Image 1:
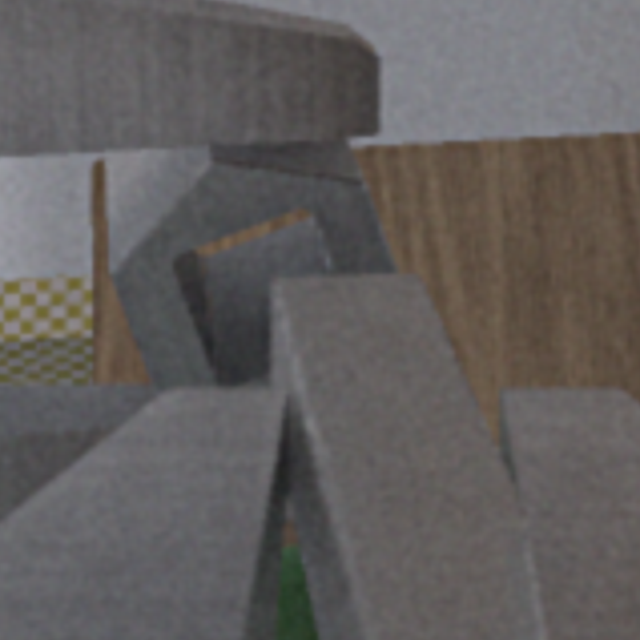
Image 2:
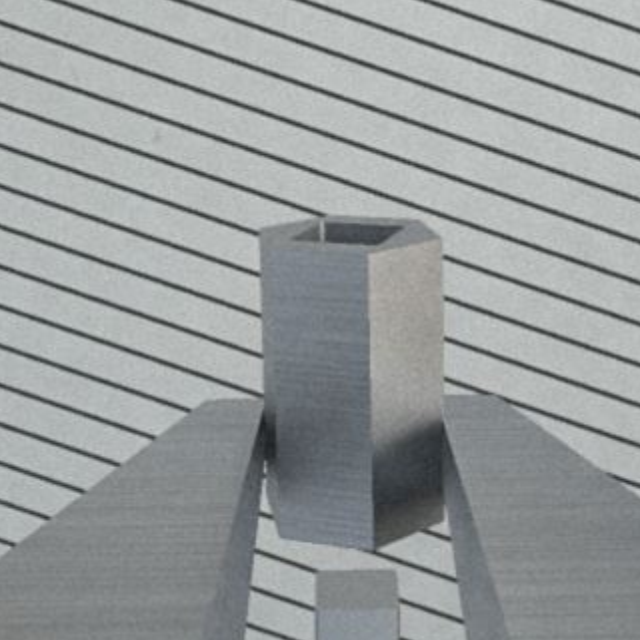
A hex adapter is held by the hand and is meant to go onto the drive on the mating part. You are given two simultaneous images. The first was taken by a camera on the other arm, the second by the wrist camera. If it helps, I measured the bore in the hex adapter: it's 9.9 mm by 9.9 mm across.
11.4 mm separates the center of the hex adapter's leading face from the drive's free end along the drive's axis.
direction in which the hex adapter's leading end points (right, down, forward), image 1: [0.12, 0.16, -0.98]
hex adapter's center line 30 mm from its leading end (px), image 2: (348, 243)
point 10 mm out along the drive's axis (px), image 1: (332, 300)
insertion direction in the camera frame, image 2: [0.02, 0.99, 0.14]
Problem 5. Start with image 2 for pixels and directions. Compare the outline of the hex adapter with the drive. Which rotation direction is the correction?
Counterclockwise
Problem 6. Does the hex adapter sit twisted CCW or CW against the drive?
It sits twisted 19° CW.
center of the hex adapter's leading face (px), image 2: (353, 510)
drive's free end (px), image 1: (347, 349)
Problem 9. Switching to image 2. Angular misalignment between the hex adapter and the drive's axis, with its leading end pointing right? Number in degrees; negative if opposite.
0
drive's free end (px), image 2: (356, 589)
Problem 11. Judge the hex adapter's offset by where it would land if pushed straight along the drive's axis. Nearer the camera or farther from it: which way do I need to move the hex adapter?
Farther from it.
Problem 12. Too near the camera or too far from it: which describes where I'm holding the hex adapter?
Too near the camera.
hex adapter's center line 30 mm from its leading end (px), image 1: (237, 184)
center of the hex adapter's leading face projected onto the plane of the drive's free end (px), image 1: (277, 354)
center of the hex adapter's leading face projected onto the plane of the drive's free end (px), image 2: (355, 608)
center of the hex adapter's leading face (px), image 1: (264, 299)
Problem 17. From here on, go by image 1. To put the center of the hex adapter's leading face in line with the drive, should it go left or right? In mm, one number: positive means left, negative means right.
-4.2
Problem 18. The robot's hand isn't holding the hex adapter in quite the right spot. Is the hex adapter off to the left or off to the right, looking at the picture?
It's off to the left.
